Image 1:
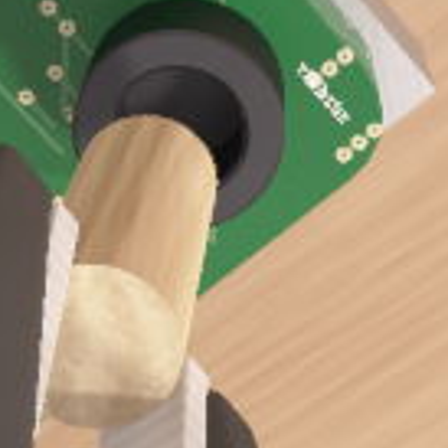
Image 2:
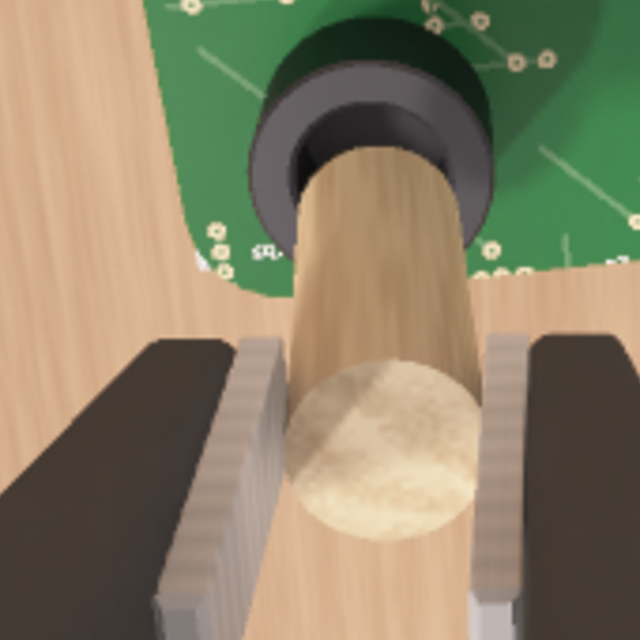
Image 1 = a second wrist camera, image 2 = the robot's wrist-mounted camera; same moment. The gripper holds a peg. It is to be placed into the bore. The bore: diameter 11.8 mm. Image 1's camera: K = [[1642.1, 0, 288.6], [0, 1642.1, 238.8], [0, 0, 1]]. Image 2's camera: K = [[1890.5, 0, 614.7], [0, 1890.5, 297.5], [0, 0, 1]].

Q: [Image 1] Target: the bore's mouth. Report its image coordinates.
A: (178, 134)
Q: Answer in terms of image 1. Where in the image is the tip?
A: (147, 181)
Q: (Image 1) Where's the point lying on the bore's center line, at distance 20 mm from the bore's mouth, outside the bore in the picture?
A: (164, 216)
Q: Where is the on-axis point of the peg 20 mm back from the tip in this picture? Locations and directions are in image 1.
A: (119, 269)
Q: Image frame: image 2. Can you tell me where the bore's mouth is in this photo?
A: (371, 179)
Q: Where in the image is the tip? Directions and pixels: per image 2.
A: (379, 221)
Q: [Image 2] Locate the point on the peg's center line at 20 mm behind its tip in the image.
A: (383, 343)
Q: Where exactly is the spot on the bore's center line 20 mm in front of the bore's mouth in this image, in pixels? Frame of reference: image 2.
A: (360, 284)
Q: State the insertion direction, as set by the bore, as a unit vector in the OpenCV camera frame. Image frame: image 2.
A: [-0.08, -0.42, 0.91]
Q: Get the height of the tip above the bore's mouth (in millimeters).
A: 12.3
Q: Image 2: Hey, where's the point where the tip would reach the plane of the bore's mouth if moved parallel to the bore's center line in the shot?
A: (384, 161)
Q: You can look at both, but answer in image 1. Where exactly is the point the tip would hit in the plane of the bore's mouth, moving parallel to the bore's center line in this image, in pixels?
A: (157, 133)
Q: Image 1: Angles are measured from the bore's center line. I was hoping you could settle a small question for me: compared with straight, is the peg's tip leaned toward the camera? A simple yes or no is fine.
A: No
